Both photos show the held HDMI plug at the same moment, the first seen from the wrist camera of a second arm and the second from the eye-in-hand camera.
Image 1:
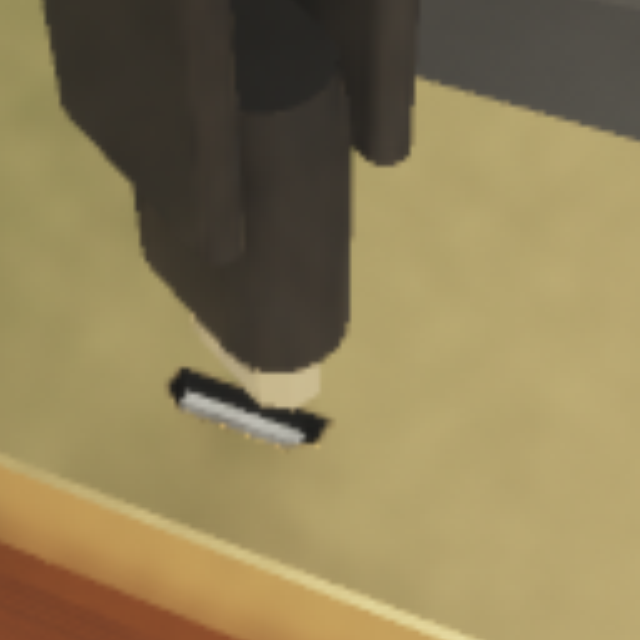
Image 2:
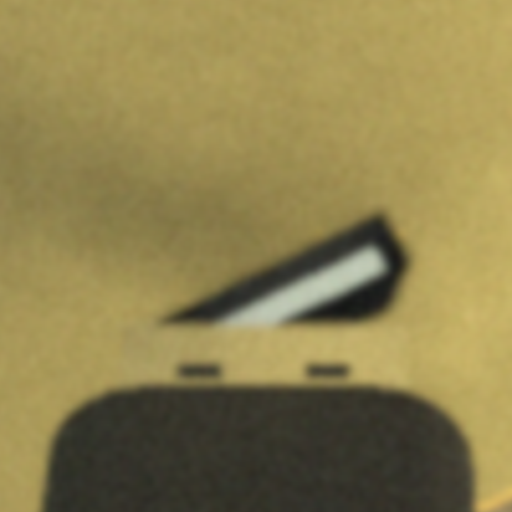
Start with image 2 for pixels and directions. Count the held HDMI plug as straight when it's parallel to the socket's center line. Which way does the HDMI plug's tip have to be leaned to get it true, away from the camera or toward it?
Away
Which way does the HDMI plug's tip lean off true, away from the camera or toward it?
Toward
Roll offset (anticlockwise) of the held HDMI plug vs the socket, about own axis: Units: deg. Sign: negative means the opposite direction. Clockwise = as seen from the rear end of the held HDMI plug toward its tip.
-29
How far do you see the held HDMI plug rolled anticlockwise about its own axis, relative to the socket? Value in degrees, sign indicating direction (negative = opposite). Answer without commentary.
-29
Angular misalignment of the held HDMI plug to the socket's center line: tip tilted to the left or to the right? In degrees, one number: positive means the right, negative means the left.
-9
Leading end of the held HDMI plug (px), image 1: [247, 354]
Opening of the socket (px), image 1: [243, 410]
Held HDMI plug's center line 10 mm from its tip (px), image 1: [242, 274]
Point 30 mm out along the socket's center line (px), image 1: [266, 104]
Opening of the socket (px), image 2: [284, 309]
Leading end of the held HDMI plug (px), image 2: [268, 359]
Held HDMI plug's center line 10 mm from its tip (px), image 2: [260, 477]
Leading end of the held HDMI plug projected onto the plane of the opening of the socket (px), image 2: [284, 310]
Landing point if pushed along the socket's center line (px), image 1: [243, 410]
